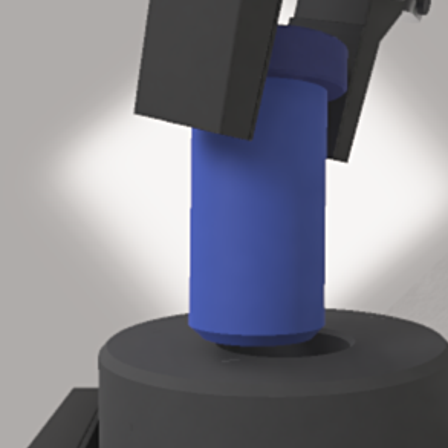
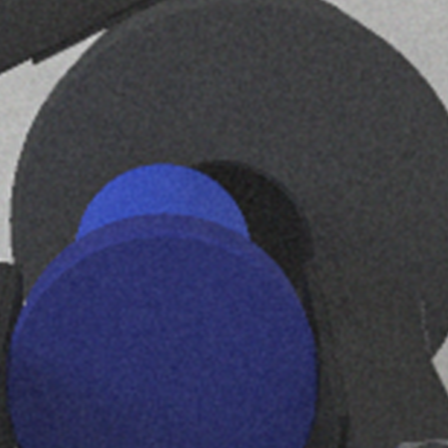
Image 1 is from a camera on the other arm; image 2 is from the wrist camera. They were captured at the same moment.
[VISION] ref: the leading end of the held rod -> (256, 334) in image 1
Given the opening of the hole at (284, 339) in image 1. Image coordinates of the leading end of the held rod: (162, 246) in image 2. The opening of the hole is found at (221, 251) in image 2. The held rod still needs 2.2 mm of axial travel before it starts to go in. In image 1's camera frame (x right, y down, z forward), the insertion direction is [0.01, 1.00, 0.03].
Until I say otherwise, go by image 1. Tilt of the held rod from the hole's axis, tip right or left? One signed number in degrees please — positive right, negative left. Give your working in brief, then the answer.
Tip at (256, 334)
30 mm back along its center line: (258, 152)
If it were straight, that would be at (255, 152)
The difference has a component of 3.1 px right
At about 6.09 px/mm, that's 3.1 / 6.09 = 0.5 mm
Its tail end leans asin(0.5 / 30) = 1° that way, so its tip points left
Answer: -1
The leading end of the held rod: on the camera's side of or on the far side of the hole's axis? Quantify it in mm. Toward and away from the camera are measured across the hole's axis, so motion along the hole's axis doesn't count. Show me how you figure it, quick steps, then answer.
Image 1: tip at (256, 334), hole at (284, 339)
Image 2: tip at (162, 246), hole at (221, 251)
Let g be the gap along the axis, d the offset away from image 1's camera, and s the offset to the right in image 1
s ≈ -4.8 mm
In image 1 it looks 0.8 mm out along the axis: 0.98 g + 0.22 d = 0.8
In image 2 it looks -7.6 mm across the axis (right is positive): 0.9 d + 0.44 s = -7.6
Solving: g = 2.2 mm, d = -6.1 mm
Answer: 6.1 mm to the camera's side
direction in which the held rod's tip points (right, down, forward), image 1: [-0.01, 1.00, -0.01]
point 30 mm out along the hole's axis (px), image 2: (224, 330)
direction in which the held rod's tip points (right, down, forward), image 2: [-0.01, -0.06, 1.00]
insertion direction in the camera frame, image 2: [0.03, -0.06, 1.00]
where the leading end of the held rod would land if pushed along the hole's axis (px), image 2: (163, 241)
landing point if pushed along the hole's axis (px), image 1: (257, 348)
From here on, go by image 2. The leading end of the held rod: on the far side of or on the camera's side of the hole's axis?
camera's side
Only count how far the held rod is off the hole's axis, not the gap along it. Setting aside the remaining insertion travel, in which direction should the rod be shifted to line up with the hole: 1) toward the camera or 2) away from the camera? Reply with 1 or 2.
2
